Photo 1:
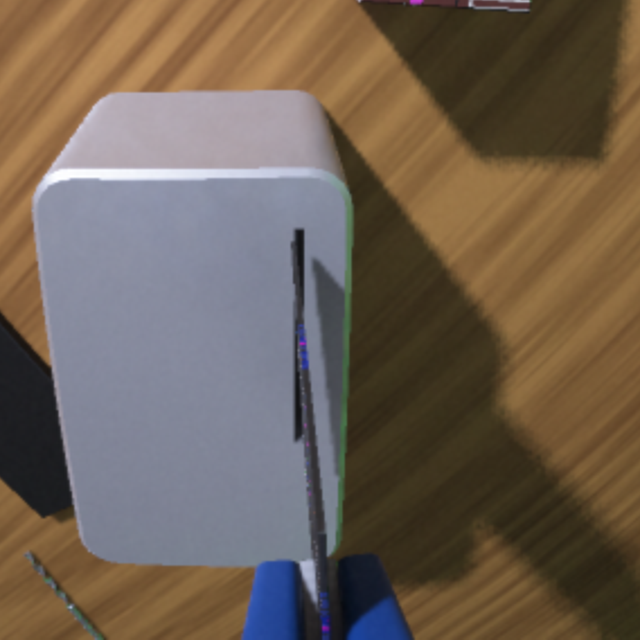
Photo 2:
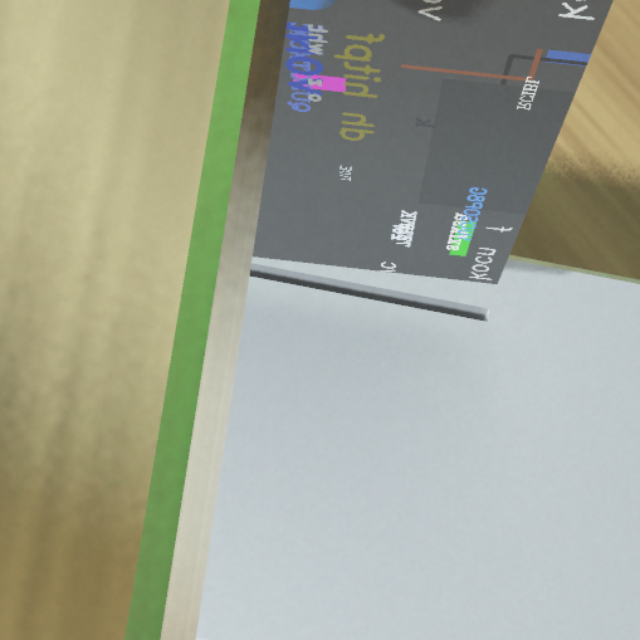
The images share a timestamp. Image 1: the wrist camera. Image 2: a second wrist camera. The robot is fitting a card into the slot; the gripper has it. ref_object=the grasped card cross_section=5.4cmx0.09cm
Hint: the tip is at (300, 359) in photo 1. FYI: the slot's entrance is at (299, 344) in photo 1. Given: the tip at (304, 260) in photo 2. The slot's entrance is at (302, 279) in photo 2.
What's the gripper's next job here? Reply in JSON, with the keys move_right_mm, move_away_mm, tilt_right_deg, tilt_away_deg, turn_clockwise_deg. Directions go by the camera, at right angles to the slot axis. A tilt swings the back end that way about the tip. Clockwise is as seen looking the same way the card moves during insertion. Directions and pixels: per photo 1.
{"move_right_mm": 0.0, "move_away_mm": 0.1, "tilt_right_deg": 0, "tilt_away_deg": 4, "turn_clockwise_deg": 3}
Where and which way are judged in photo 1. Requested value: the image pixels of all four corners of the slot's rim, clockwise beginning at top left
(294, 230), (304, 230), (303, 441), (294, 442)
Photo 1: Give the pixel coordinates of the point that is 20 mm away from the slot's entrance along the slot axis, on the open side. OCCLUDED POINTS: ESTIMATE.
(303, 397)
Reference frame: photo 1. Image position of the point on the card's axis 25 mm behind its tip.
(306, 425)
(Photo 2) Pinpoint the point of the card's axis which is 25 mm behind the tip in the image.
(303, 166)
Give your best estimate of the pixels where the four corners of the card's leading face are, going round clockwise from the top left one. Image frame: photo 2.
(124, 236), (487, 278), (487, 283), (123, 242)
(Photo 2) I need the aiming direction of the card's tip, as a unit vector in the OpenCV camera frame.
[0.00, 0.25, 0.97]
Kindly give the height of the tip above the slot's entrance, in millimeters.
6.4
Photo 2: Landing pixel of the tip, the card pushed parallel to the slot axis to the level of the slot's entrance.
(301, 279)
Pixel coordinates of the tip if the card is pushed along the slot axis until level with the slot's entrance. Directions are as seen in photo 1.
(299, 343)
